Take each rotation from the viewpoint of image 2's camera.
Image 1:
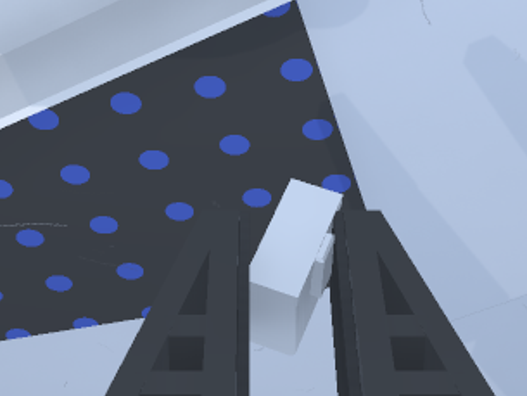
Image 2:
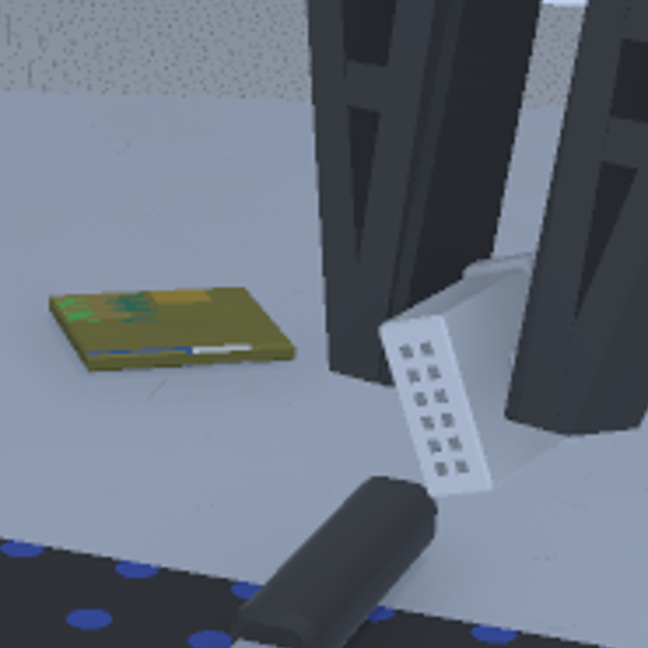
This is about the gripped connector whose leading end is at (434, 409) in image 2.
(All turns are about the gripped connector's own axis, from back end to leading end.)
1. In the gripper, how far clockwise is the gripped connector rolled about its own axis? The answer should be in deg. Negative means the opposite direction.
-22
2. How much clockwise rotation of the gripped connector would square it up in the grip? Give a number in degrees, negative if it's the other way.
22
